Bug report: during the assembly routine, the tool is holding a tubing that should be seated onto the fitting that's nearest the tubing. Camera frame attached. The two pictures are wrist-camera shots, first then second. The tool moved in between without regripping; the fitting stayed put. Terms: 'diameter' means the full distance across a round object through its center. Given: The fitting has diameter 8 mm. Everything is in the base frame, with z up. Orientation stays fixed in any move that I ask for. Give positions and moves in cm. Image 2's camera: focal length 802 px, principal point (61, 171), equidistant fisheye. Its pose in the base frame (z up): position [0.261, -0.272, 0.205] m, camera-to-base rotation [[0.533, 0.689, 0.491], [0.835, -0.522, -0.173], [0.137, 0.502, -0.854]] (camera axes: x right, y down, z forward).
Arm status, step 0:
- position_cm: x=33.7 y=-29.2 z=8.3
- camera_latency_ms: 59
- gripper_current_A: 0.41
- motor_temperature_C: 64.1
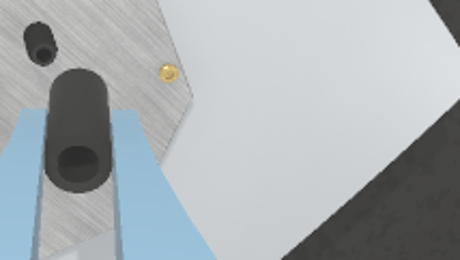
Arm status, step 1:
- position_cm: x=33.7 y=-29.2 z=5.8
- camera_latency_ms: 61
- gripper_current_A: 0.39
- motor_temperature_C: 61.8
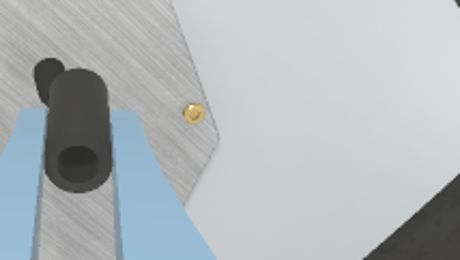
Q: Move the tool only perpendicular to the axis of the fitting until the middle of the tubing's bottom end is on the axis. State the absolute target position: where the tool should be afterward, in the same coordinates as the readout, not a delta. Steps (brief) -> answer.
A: Now at x=33.7 y=-29.2 z=5.8
Move by x=-0.2 y=-0.5 z=0.0
x: 33.7 - 0.2 = 33.5
y: -29.2 - 0.5 = -29.7
z: 5.8 + 0.0 = 5.8
Final answer: x=33.5 y=-29.7 z=5.8

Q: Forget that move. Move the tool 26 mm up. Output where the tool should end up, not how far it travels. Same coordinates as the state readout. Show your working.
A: Now at x=33.7 y=-29.2 z=5.8
Move by x=0.0 y=0.0 z=2.6
x: 33.7 + 0.0 = 33.7
y: -29.2 + 0.0 = -29.2
z: 5.8 + 2.6 = 8.4
Final answer: x=33.7 y=-29.2 z=8.4
